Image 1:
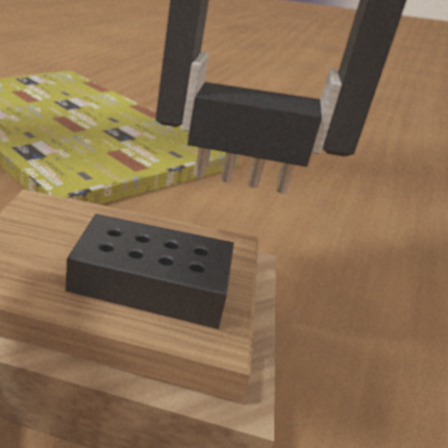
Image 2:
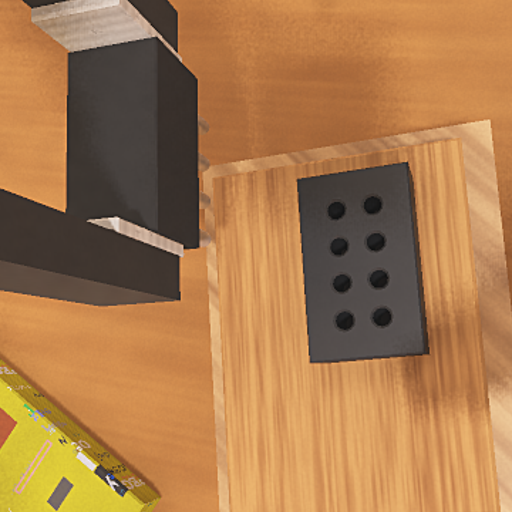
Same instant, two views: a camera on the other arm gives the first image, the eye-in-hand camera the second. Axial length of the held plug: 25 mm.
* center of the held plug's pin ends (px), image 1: (240, 177)
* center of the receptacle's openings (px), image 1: (154, 248)
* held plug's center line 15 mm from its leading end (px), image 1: (251, 130)
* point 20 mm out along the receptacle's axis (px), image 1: (163, 181)
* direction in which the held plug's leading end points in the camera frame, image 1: [-0.06, 0.86, 0.51]
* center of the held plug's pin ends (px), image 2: (185, 185)
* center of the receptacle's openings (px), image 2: (358, 262)
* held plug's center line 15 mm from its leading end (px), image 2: (144, 158)
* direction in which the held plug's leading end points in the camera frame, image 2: [0.21, 0.09, 0.97]
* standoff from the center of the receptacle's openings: 9.8 mm
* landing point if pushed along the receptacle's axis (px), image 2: (207, 199)
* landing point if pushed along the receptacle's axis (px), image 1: (234, 205)
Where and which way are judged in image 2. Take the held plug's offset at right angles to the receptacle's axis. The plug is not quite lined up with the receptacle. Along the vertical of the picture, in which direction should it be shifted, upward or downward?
Downward
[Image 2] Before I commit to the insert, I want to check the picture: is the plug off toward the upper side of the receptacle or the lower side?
It's off toward the upper side in the picture.
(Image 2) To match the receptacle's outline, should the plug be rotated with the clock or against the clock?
against
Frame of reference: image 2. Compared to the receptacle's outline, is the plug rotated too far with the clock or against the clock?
with
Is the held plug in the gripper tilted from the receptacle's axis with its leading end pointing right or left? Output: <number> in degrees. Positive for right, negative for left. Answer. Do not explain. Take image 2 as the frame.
0
